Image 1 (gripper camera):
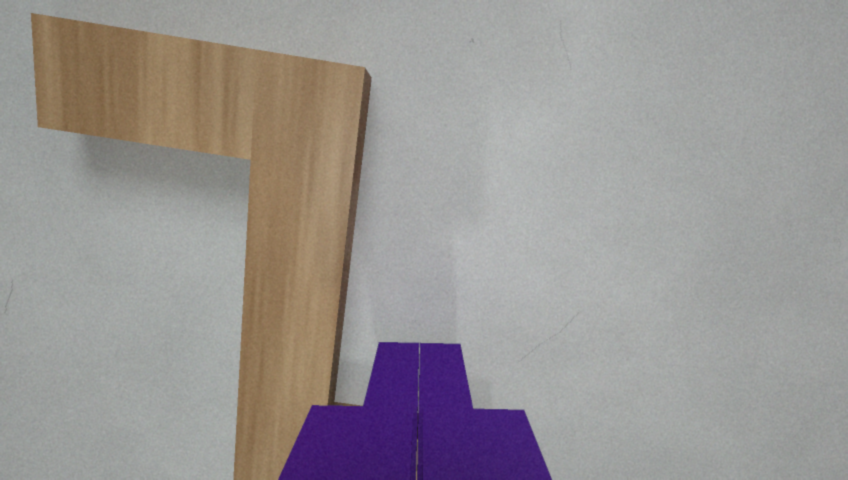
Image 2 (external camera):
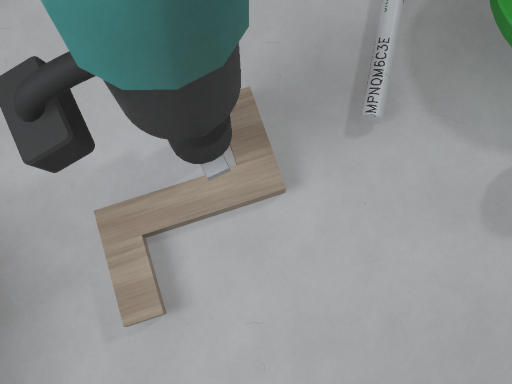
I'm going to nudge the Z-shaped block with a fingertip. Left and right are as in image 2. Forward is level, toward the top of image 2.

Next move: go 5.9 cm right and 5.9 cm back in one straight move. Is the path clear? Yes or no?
No
